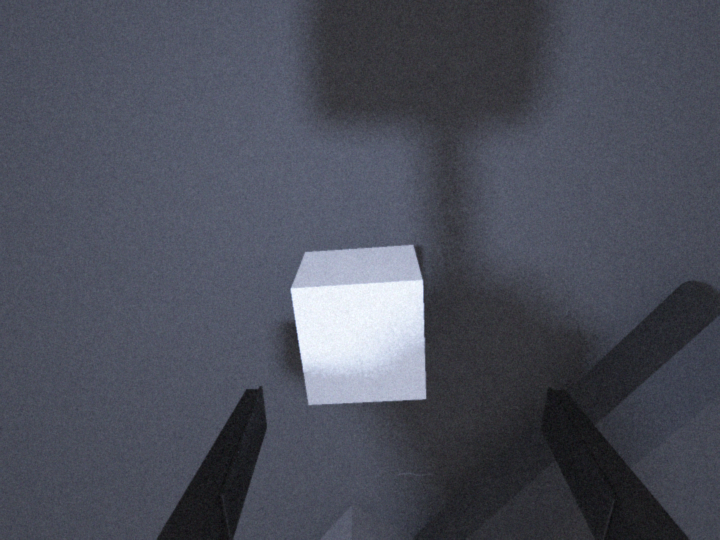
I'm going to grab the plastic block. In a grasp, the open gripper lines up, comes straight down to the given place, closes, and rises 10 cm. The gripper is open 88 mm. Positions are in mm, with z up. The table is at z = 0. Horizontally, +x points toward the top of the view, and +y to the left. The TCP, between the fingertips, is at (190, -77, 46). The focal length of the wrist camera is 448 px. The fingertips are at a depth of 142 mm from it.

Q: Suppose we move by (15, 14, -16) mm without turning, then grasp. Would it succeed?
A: Yes.
